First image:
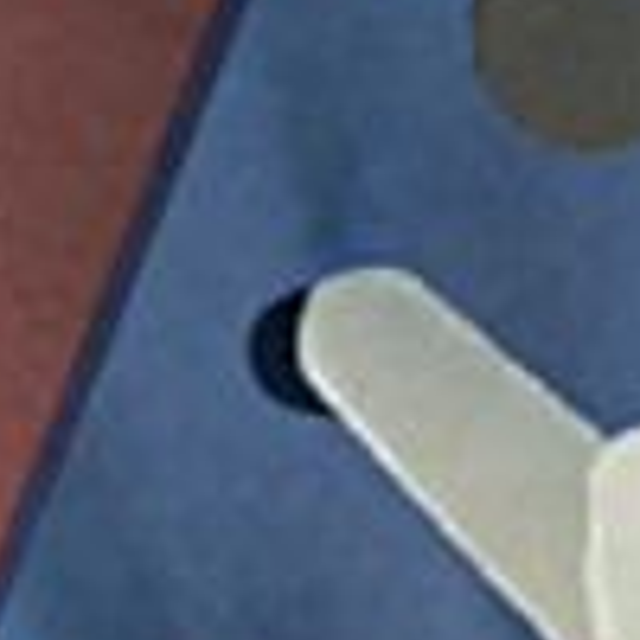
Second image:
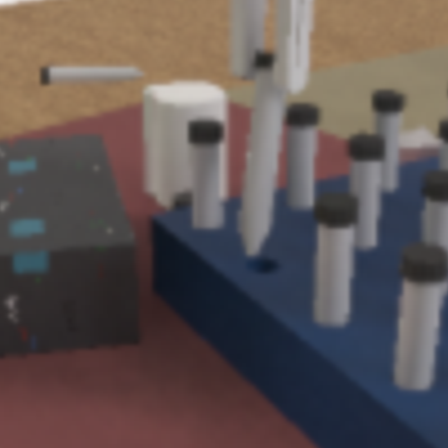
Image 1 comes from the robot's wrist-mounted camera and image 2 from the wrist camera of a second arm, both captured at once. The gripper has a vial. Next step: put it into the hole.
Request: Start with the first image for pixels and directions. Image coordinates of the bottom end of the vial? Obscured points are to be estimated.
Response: (329, 295)
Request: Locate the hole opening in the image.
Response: (321, 352)
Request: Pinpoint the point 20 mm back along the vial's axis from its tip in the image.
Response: (444, 408)
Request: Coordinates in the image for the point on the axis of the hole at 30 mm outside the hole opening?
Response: (327, 605)
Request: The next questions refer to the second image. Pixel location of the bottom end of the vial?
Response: (250, 255)
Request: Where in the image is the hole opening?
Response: (263, 265)
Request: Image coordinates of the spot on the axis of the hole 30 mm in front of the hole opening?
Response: (264, 165)
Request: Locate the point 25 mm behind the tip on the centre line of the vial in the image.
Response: (261, 168)
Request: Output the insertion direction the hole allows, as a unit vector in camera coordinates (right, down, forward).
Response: [0.02, 0.90, 0.44]
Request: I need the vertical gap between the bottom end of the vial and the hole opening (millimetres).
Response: 2
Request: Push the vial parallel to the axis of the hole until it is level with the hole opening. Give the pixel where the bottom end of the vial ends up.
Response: (250, 260)
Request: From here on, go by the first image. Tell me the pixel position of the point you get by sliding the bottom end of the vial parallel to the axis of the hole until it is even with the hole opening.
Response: (329, 284)
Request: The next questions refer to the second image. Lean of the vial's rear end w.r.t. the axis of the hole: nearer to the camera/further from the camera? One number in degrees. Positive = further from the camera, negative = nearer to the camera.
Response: 17.2
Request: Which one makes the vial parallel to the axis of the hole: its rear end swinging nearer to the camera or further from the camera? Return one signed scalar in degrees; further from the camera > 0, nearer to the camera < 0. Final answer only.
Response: -17.2
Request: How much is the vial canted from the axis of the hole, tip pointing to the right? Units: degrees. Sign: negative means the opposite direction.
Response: -6.1
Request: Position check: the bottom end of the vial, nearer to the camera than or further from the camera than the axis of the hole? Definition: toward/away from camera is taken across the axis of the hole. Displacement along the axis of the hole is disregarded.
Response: Further
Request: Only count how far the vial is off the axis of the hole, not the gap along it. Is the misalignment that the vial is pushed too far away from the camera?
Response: Yes
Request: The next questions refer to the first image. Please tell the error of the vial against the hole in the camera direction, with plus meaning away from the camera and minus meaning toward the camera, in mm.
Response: -5 mm
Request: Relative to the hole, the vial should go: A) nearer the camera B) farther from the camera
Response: B
